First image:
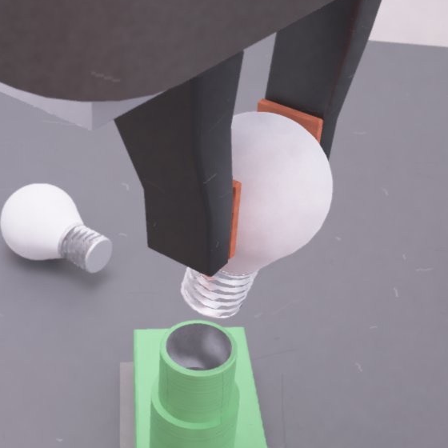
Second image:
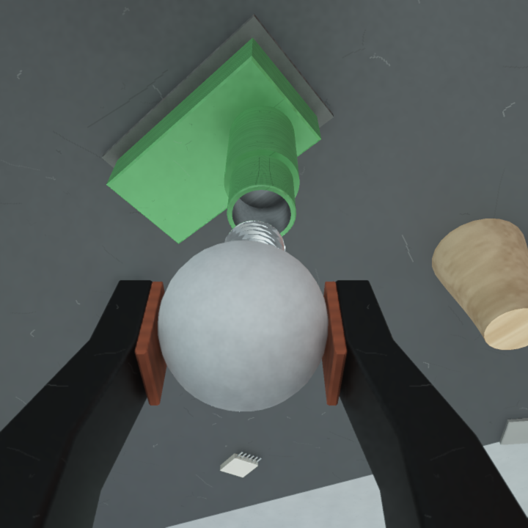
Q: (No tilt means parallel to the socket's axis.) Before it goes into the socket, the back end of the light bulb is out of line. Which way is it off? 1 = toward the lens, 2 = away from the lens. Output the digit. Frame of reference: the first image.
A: 1
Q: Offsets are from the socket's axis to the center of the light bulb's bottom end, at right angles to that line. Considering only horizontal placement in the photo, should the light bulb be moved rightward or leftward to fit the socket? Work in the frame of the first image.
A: It should be moved leftward.
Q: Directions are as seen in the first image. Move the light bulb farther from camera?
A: No
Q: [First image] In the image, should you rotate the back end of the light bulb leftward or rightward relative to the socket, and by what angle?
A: Leftward, 13.1°
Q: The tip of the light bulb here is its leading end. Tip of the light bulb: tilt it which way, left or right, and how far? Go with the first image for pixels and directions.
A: 13.1° to the right
